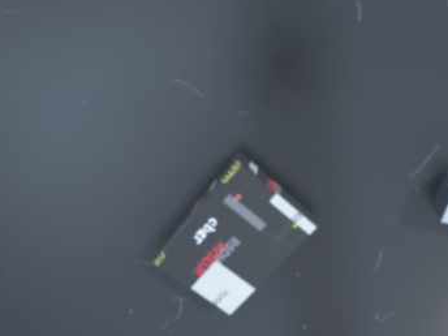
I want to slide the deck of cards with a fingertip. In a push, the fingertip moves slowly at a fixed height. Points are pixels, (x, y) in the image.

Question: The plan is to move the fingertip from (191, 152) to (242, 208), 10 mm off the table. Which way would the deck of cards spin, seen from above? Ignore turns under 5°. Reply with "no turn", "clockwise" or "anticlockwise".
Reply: clockwise
